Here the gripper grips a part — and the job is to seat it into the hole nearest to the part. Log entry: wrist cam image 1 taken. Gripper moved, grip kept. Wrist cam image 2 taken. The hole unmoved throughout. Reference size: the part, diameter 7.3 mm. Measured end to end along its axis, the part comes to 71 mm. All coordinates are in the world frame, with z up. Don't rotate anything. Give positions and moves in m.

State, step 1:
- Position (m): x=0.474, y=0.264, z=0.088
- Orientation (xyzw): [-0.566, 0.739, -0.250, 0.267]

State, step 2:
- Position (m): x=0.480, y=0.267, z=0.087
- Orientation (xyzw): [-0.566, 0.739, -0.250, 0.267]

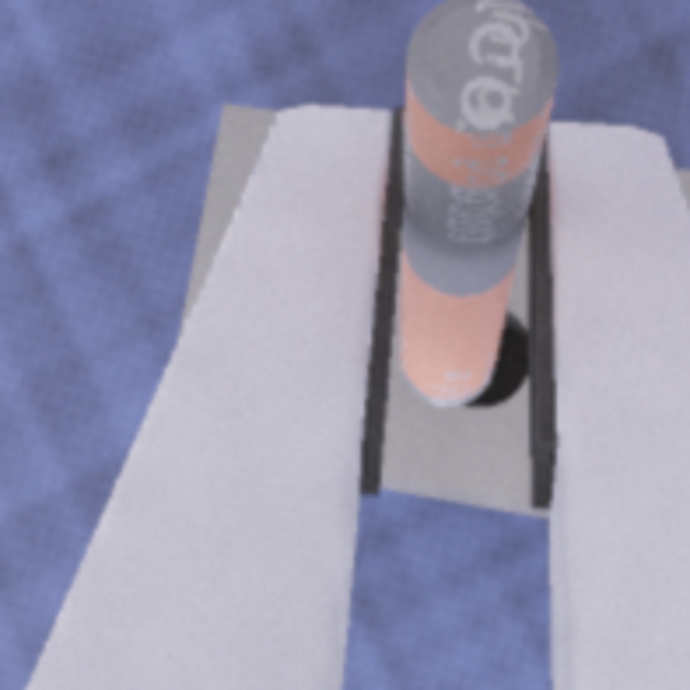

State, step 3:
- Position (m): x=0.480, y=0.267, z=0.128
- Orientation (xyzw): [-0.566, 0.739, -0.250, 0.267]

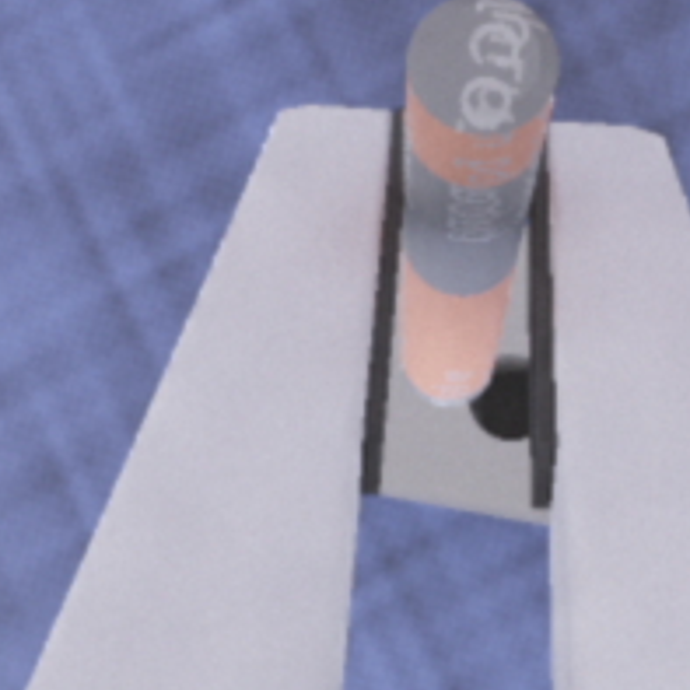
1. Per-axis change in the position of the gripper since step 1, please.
x=0.006, y=0.003, z=0.040
